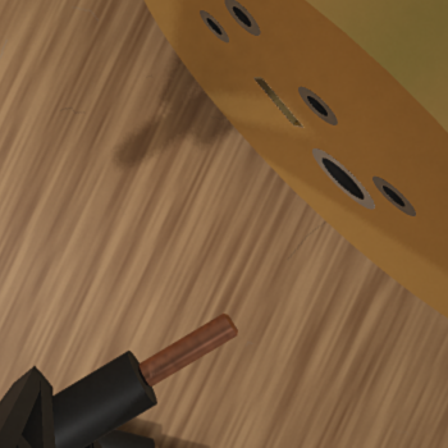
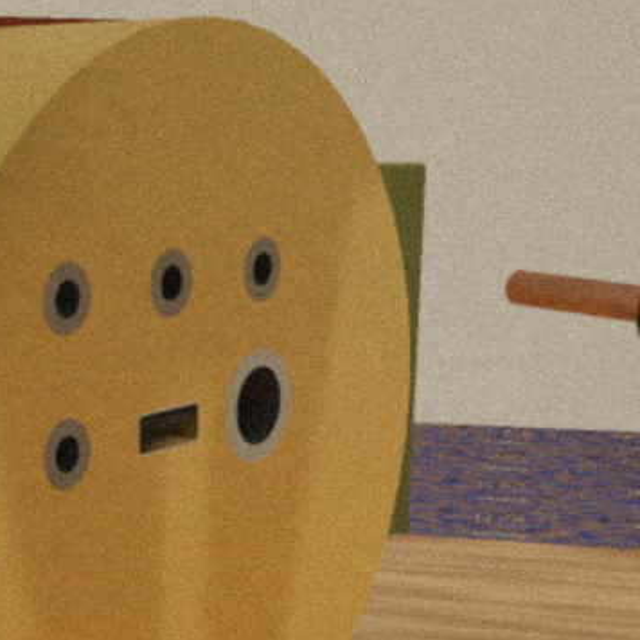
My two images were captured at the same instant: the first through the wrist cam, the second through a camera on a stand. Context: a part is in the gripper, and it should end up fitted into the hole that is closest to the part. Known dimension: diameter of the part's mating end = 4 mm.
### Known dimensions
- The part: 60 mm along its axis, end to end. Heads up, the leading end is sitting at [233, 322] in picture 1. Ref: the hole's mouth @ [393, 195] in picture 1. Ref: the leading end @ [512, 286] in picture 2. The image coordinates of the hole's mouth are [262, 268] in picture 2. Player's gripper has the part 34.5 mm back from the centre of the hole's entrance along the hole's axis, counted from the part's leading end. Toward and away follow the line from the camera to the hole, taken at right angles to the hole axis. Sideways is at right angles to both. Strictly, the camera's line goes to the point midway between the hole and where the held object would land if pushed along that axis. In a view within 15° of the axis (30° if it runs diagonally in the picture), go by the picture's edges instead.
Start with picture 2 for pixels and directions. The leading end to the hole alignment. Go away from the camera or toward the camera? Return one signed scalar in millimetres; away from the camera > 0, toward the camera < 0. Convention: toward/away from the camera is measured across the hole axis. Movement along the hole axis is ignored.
1
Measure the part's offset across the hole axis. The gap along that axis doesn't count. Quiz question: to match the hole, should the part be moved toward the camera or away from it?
Away from it
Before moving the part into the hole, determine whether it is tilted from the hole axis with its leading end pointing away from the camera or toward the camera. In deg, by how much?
Away, 7.2 degrees
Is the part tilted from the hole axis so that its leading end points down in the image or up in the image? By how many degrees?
Up, 3.5 degrees
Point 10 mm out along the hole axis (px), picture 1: [348, 233]
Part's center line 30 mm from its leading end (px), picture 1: [82, 412]
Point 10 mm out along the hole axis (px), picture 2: [330, 273]
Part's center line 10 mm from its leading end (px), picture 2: [591, 297]
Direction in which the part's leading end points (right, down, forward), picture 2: [-0.61, -0.22, 0.76]
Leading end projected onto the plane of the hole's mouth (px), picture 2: [258, 269]
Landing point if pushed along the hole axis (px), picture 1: [390, 191]
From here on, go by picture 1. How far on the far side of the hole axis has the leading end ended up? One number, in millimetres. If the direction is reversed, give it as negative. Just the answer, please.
0
